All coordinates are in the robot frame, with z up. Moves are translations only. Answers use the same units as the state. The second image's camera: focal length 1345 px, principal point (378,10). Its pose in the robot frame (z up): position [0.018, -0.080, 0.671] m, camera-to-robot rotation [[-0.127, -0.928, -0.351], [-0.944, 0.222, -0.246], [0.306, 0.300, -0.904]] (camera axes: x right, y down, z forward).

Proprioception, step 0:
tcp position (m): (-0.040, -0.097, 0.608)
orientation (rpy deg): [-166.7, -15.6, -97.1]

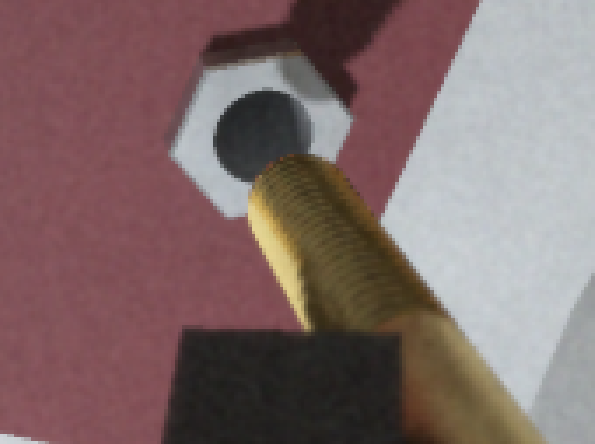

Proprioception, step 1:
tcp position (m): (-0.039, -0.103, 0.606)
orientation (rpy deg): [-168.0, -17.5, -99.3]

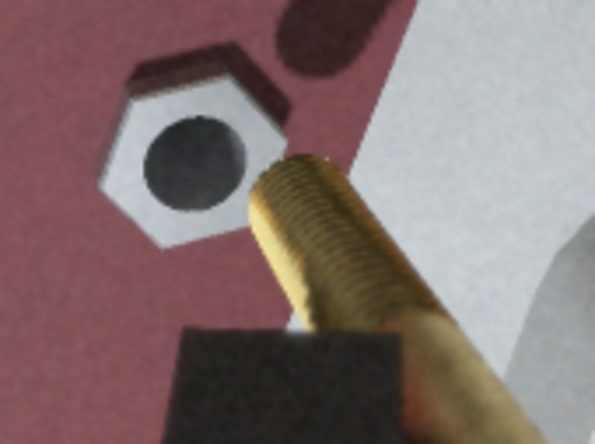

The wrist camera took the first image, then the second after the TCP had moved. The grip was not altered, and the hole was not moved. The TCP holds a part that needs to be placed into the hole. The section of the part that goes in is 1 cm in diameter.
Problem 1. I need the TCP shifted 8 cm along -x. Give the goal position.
(-0.119, -0.103, 0.606)
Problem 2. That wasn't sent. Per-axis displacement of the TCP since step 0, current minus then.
(0.001, -0.006, -0.002)
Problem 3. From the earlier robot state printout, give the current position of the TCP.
(-0.039, -0.103, 0.606)
